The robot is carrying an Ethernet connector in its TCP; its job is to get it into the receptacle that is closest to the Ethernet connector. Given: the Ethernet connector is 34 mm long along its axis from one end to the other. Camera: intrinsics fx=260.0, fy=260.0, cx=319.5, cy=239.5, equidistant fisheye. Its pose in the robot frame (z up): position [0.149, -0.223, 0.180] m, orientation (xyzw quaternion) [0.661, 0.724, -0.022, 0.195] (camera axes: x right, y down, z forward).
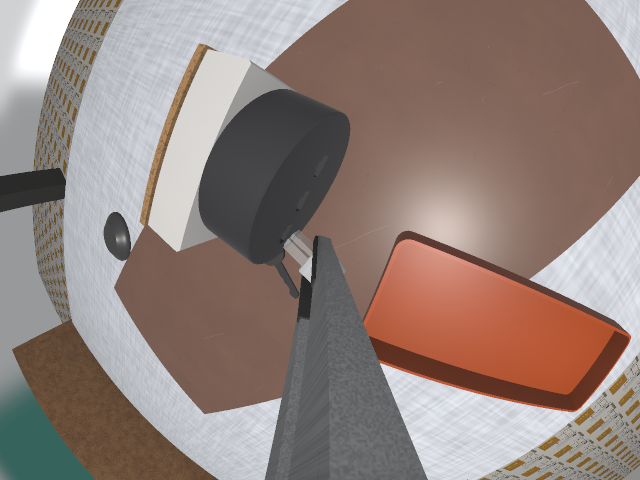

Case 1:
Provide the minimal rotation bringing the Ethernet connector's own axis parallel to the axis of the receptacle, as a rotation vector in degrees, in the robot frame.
[-2, 1, 10]

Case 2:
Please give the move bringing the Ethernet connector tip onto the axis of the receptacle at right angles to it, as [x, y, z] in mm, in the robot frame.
[-0.8, 0.4, 0.0]

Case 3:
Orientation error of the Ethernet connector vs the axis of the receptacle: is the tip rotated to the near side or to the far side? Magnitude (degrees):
Near side, 2.5 deg

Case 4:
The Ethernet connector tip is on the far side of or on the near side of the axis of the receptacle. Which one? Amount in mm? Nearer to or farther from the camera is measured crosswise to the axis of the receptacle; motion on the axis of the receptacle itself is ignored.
Far side, 0.4 mm

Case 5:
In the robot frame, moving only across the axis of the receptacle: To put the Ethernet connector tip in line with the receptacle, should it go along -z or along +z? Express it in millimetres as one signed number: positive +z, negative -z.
0.0

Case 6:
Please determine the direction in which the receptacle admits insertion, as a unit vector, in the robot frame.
[-0.44, -0.90, 0.00]

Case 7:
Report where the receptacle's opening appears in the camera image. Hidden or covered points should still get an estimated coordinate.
(286, 233)

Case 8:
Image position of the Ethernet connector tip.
(290, 238)

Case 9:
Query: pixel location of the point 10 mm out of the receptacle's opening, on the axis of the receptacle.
(300, 243)

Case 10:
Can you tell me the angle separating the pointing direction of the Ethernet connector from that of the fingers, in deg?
64.1 deg

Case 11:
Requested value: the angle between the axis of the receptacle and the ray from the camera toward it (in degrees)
74.4 deg

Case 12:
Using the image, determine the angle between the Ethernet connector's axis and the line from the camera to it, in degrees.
78.7 deg

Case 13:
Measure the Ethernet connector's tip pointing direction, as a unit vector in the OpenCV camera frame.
[-0.72, -0.68, 0.11]

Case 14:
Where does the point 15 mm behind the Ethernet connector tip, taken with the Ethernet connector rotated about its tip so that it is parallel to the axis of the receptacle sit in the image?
(313, 253)

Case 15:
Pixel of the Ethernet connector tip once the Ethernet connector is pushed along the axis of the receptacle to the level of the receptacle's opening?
(285, 234)

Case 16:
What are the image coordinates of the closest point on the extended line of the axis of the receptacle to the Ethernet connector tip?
(291, 237)

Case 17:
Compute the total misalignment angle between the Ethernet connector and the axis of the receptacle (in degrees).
10.7 deg
